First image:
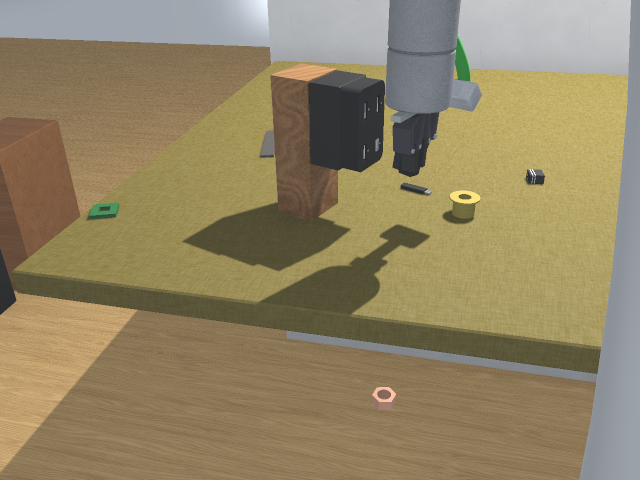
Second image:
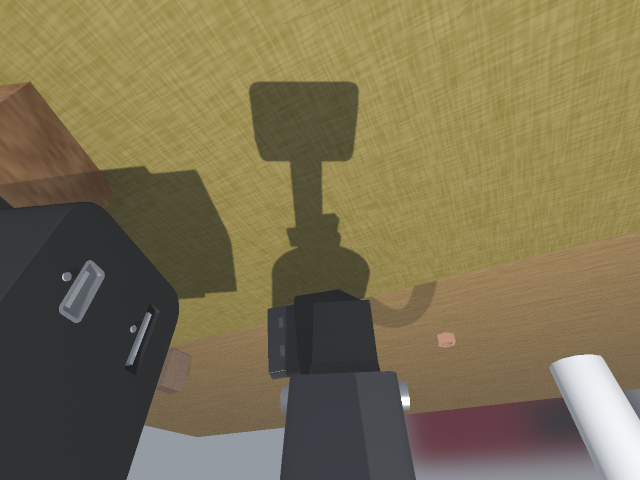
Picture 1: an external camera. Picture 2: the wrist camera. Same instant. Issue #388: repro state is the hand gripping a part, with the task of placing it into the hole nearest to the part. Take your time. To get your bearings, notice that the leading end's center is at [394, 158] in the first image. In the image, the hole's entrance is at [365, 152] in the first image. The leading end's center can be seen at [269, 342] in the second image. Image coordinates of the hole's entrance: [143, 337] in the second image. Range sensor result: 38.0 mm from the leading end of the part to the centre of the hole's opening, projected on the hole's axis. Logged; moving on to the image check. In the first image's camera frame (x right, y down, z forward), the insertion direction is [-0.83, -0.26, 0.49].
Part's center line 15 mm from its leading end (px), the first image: [407, 163]
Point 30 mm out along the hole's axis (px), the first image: [389, 157]
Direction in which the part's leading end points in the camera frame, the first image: [-0.80, -0.39, 0.45]
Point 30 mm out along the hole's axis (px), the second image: [240, 332]
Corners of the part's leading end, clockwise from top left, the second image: [267, 308], [270, 316], [272, 380], [268, 373]
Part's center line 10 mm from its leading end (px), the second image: [303, 336]
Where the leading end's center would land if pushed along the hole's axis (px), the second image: [146, 348]
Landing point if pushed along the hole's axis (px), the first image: [363, 151]

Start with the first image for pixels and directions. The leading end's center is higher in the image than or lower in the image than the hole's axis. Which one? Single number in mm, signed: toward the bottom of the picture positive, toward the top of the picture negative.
-0.6

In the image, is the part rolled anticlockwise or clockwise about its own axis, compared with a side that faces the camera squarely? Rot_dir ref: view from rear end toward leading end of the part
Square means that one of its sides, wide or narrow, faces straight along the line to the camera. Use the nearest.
Anticlockwise

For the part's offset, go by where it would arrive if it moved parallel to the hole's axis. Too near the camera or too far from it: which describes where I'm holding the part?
Too near the camera.

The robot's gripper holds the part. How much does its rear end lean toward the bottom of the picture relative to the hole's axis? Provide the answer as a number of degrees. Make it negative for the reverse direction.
7.7

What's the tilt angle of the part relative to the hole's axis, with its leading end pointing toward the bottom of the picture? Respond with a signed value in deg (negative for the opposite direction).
-7.7

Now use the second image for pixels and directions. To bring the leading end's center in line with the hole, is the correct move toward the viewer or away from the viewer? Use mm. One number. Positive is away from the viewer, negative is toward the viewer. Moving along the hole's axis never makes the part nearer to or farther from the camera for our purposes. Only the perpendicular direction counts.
-2.1

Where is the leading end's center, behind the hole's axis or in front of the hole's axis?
Behind
